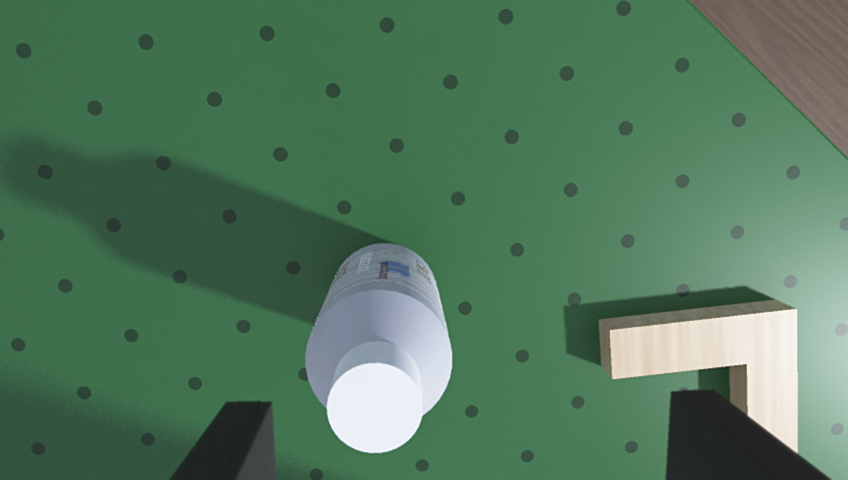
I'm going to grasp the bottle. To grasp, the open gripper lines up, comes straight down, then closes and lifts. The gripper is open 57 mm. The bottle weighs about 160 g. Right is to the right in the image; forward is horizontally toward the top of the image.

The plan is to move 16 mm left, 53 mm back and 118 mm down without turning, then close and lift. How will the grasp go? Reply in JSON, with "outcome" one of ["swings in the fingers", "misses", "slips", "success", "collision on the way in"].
{"outcome": "slips"}

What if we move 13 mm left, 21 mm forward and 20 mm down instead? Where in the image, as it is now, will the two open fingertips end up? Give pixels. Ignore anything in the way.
(215, 290) and (552, 283)

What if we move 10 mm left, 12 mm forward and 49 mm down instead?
(270, 296) and (533, 291)

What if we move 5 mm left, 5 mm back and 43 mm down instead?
(289, 382) and (557, 375)

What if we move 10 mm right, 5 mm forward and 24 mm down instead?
(358, 372) and (670, 364)
